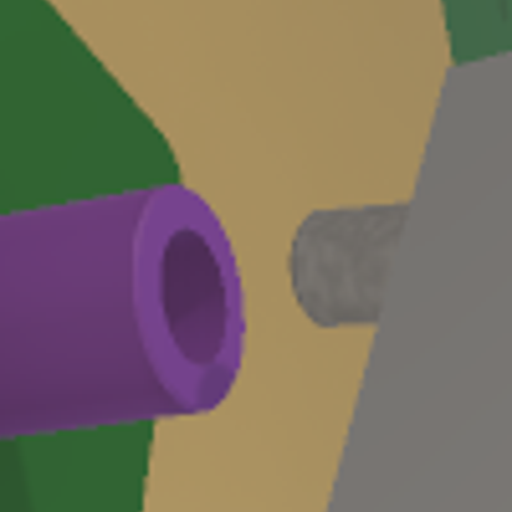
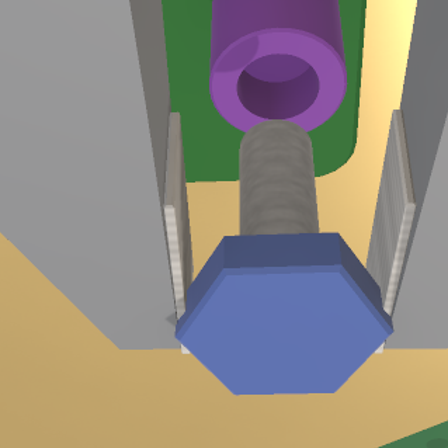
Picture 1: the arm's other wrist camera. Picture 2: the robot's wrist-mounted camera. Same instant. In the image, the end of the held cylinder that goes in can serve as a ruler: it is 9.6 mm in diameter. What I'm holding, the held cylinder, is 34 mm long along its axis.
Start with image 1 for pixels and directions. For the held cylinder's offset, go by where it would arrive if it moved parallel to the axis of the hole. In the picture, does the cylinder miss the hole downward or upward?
It misses upward in the picture.

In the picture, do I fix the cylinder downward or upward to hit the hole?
Fix it downward in the picture.

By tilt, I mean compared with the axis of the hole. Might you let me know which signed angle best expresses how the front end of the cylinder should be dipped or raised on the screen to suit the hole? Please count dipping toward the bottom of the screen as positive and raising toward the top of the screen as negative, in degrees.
+4°

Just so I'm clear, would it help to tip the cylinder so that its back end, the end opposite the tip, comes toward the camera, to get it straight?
No

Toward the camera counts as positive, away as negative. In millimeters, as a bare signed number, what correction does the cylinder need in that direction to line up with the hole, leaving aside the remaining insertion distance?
1.2

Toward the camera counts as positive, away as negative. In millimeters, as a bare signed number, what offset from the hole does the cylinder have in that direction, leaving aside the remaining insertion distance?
-1.2

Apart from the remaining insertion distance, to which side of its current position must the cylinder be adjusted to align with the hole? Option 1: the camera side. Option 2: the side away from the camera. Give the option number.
1
